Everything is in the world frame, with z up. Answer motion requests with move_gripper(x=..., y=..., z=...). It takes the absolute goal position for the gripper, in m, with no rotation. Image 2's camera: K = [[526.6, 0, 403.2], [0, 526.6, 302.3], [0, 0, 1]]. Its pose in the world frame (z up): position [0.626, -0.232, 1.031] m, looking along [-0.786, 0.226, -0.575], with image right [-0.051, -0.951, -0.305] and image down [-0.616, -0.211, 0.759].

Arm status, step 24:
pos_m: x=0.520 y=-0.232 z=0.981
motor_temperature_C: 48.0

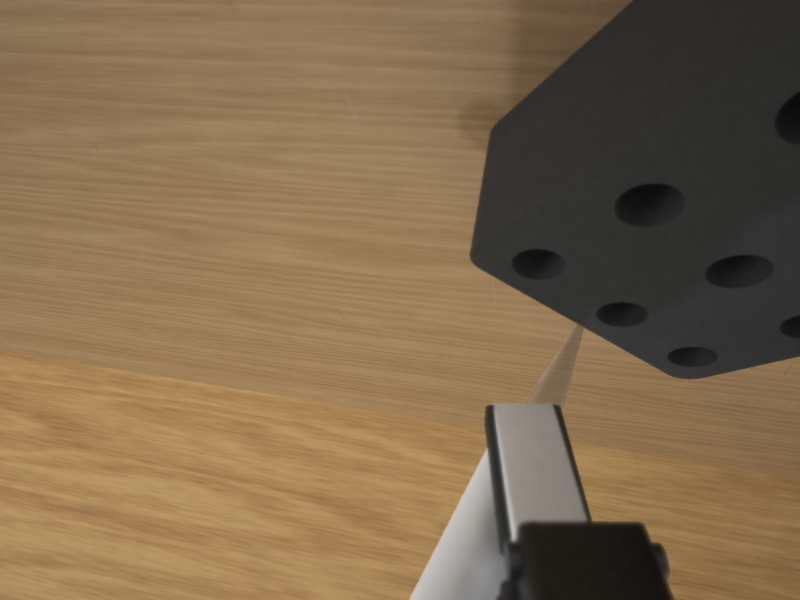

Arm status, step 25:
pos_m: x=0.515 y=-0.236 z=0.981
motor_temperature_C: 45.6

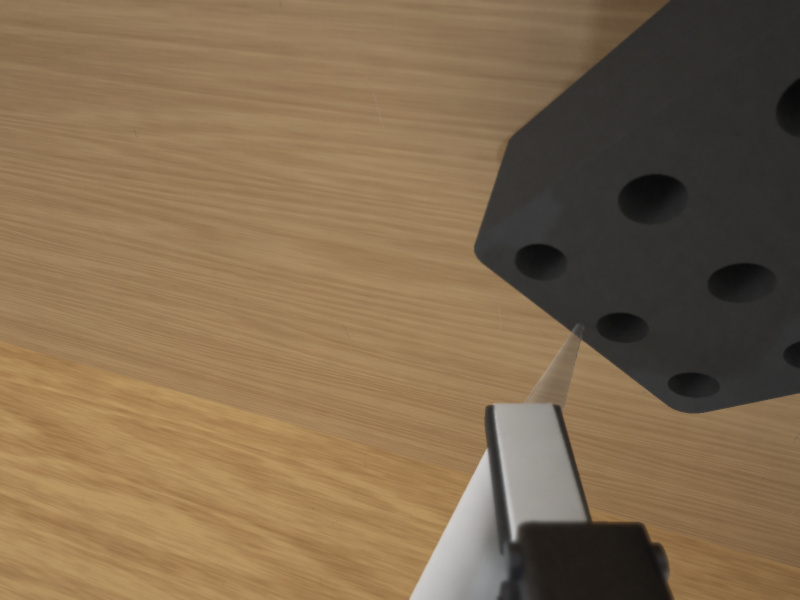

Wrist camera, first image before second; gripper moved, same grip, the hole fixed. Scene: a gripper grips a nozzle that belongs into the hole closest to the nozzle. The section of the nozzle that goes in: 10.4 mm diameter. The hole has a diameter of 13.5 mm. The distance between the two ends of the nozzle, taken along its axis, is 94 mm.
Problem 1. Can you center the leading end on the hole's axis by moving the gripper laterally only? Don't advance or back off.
move_gripper(x=0.516, y=-0.247, z=0.981)
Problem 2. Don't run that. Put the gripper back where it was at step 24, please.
move_gripper(x=0.520, y=-0.232, z=0.981)
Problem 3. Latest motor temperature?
45.6 C
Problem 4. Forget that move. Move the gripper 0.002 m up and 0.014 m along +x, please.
move_gripper(x=0.529, y=-0.236, z=0.983)
